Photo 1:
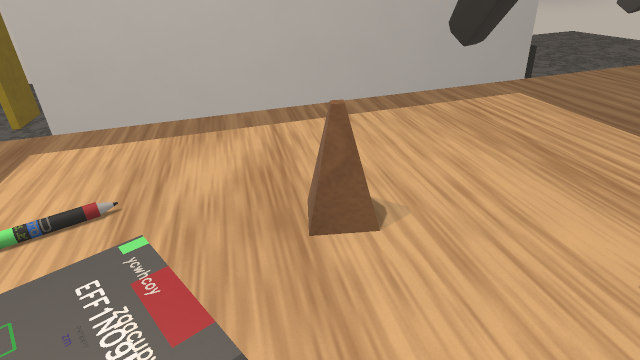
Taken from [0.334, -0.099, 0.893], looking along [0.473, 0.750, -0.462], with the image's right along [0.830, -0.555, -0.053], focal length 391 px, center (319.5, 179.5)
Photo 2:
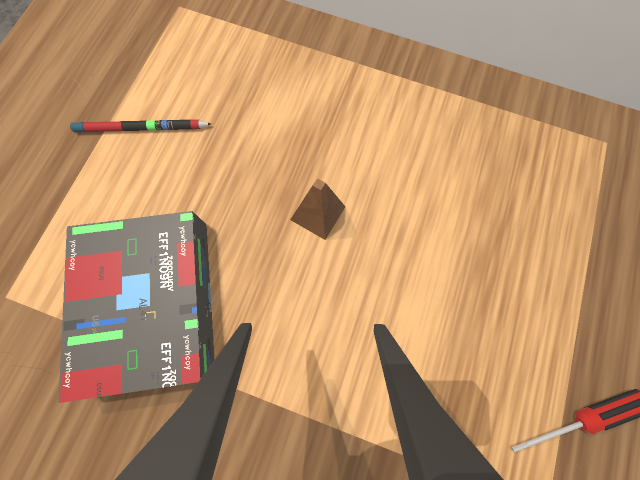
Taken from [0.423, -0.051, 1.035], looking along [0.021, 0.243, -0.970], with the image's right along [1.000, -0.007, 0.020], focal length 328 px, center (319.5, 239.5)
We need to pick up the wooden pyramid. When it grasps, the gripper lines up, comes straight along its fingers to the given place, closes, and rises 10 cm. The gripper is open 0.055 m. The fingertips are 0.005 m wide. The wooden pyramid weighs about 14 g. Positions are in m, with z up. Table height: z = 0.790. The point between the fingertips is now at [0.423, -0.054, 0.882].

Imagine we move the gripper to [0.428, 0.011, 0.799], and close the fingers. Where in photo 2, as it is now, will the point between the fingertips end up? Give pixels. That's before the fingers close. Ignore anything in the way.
[319, 236]

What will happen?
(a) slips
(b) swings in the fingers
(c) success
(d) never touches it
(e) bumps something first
d

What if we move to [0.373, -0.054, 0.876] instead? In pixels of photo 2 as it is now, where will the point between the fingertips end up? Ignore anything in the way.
[207, 327]

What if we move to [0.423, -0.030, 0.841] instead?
[312, 284]

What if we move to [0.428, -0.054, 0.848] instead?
[322, 327]
